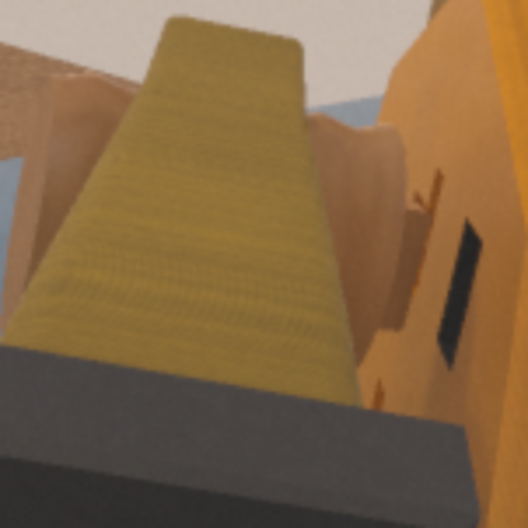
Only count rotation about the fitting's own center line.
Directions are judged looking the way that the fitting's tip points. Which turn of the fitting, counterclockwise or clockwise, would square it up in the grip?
Clockwise
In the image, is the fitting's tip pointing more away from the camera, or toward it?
Away
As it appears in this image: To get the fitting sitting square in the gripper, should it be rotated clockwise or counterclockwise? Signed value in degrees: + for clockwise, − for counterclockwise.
13
